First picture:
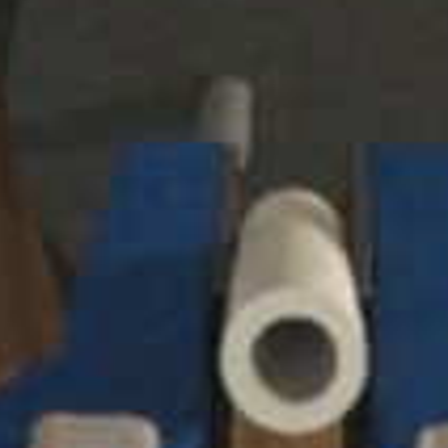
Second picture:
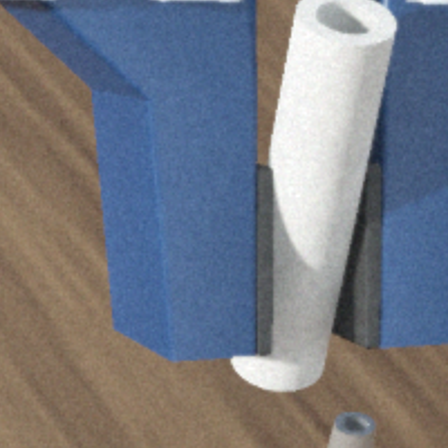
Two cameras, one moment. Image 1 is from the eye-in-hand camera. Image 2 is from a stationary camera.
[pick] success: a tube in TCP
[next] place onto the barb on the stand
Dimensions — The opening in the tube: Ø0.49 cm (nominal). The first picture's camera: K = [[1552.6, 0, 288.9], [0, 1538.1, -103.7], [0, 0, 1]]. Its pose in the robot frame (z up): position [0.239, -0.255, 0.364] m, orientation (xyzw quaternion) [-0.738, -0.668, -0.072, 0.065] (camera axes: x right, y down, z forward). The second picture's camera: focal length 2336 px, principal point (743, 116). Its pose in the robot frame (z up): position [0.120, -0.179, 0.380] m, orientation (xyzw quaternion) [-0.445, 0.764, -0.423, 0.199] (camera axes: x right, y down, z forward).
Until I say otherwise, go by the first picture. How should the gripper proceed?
Tilt the tube's tail end 4.9 degrees toward the bottom of the picture, pivoting on its leading end. Move the tube 5.6 mm to the left and 5.6 mm toward the top of the picture. Then push it straight on.
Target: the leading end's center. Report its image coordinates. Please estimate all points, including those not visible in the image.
(290, 240)
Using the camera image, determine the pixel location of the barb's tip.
(219, 161)
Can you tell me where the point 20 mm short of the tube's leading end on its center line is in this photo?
(292, 297)
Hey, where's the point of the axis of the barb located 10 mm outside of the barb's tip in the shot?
(215, 191)
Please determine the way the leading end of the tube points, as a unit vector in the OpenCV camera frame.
[0.00, 0.04, 1.00]
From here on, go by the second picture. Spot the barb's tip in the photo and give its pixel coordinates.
(355, 423)
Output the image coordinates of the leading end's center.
(277, 364)
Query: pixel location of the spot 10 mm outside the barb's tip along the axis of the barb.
(370, 327)
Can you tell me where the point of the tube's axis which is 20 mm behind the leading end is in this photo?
(314, 176)
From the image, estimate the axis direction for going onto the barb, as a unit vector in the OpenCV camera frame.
[-0.21, 0.87, 0.45]
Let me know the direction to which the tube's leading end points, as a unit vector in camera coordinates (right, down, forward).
[-0.26, 0.83, 0.50]
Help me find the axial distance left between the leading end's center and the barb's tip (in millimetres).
3.1 mm
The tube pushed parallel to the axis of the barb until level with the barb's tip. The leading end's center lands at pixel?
(272, 393)
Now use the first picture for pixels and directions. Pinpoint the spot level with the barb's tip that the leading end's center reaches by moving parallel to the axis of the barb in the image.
(290, 229)
